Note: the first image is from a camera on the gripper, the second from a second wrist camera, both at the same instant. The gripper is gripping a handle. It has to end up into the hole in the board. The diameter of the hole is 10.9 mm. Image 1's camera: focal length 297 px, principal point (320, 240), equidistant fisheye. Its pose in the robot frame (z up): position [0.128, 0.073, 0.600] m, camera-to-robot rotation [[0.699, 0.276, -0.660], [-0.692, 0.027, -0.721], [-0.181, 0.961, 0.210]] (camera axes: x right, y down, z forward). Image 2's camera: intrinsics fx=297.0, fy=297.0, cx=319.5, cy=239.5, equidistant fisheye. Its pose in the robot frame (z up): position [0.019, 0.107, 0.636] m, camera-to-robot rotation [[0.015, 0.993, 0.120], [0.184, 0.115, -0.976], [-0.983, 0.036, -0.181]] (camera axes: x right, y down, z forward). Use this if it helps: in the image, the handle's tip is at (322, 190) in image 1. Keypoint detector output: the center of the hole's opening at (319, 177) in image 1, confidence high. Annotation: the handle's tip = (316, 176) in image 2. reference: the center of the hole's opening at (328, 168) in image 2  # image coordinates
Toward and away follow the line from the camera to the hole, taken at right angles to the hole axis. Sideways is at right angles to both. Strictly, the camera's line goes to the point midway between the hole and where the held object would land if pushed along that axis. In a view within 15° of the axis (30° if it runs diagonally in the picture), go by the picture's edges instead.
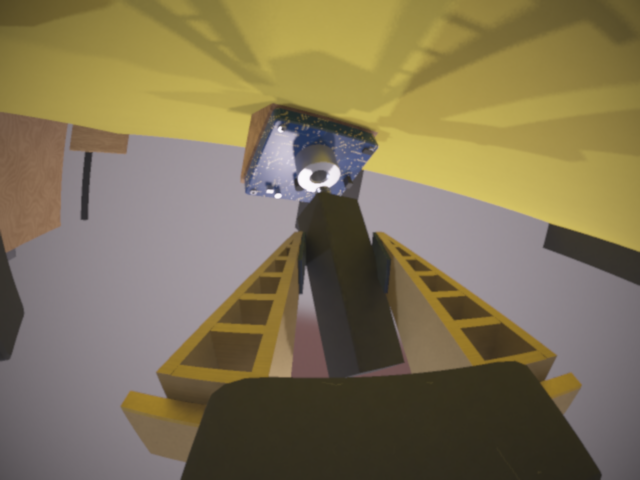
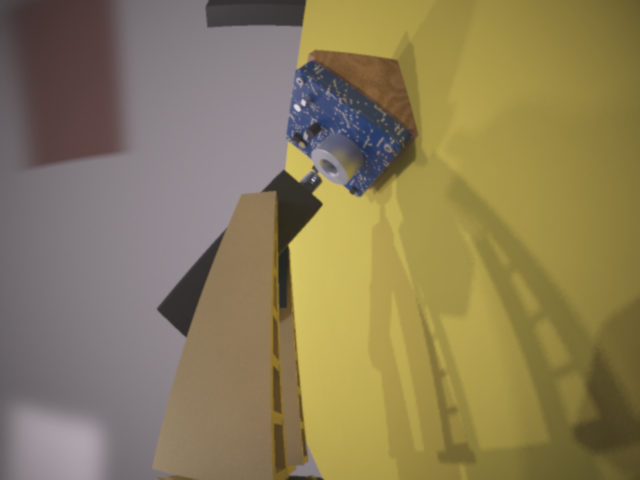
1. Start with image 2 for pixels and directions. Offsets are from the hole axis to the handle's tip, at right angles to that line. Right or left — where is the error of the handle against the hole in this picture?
Left
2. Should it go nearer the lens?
Yes
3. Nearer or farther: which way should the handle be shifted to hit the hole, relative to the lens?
Nearer
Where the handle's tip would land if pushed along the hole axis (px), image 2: (326, 166)
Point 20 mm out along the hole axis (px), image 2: (306, 191)
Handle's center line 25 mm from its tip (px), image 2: (286, 208)
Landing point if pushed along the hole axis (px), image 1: (319, 179)
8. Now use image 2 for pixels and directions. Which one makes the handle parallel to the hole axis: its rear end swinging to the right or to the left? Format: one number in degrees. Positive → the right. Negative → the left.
0
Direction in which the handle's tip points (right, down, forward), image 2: [0.63, -0.73, 0.27]
